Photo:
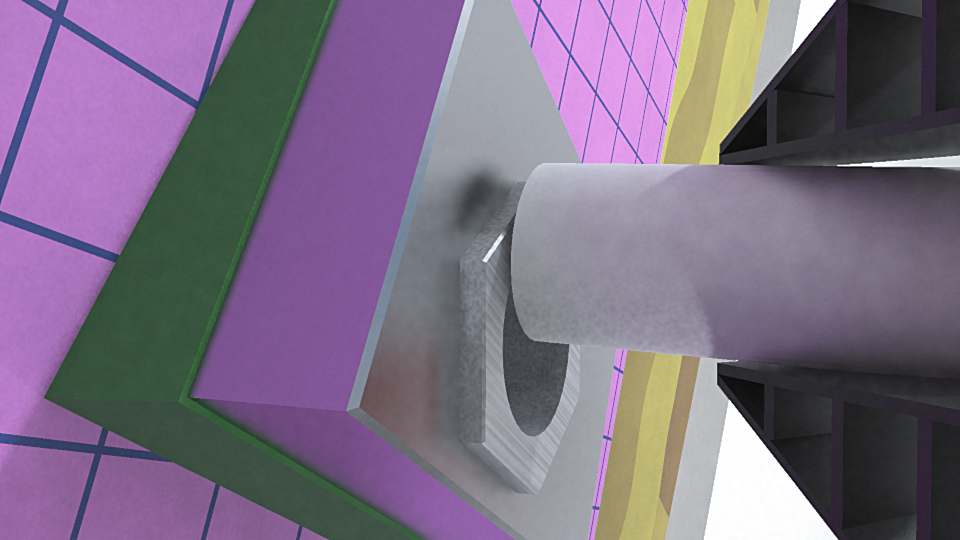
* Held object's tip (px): [544, 252]
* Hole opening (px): [539, 338]
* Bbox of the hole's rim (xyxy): [502, 243, 569, 436]
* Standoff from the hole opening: 1 mm
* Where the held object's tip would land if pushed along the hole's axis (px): [539, 252]
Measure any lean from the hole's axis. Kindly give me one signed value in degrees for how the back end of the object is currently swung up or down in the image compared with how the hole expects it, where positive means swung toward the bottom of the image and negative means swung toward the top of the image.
+3°
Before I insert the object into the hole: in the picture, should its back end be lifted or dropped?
Lifted
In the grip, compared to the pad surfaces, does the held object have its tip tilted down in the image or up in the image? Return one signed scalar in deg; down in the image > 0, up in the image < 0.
-3
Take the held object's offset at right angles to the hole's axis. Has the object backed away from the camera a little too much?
No
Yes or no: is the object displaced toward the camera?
Yes
